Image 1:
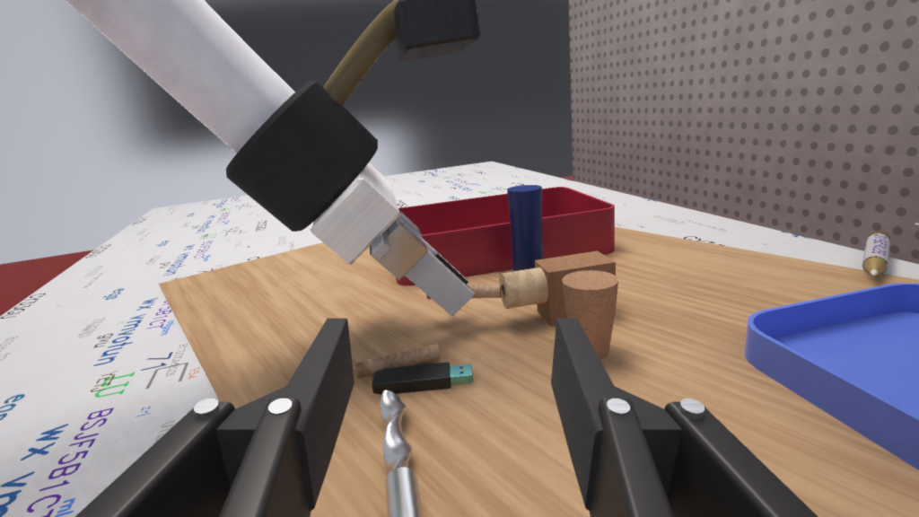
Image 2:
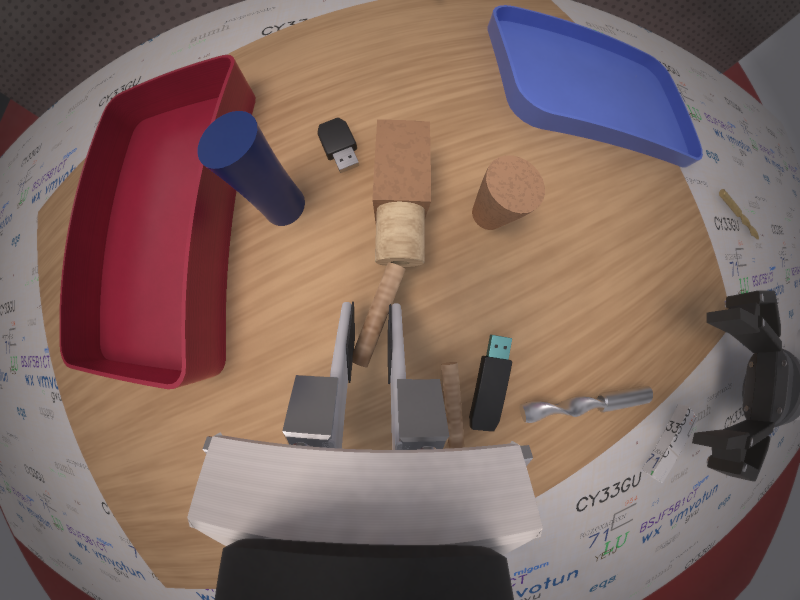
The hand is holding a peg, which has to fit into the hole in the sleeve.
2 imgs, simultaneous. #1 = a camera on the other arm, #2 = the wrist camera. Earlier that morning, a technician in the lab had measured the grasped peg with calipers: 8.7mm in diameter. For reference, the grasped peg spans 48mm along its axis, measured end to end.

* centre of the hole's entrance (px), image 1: (503, 291)
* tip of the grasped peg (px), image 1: (500, 290)
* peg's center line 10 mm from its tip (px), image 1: (485, 291)
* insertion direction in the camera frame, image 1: [0.98, -0.14, 0.15]
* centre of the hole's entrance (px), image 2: (399, 262)
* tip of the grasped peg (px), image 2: (396, 266)
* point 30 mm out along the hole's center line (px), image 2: (398, 328)
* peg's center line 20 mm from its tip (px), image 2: (380, 306)
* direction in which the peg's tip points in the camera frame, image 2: [0.36, -0.93, 0.08]
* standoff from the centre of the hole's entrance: 1.6 mm
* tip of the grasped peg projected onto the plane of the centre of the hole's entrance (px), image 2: (396, 262)
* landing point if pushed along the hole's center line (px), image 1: (503, 290)
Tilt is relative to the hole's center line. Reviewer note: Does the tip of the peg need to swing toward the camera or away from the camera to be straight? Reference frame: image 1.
The tip needs to swing 18° away from the camera.
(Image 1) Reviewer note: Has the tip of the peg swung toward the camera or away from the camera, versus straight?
The tip has swung 18° toward the camera.
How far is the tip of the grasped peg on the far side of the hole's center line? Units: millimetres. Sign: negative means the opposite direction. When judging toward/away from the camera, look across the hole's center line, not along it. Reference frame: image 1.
1.2
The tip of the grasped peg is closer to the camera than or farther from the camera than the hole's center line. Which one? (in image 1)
farther
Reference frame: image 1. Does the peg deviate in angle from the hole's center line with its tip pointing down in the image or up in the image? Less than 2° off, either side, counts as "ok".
down
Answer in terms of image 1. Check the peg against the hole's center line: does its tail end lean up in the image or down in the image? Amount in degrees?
8° up
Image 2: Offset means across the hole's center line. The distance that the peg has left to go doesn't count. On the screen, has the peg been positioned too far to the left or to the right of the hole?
It has been positioned too far to the left.
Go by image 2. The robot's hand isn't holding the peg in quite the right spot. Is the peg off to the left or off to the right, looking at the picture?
It's off to the left.
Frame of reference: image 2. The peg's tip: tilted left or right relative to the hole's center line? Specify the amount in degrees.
20° right
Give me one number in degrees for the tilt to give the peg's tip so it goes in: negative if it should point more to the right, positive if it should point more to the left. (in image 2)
+20°
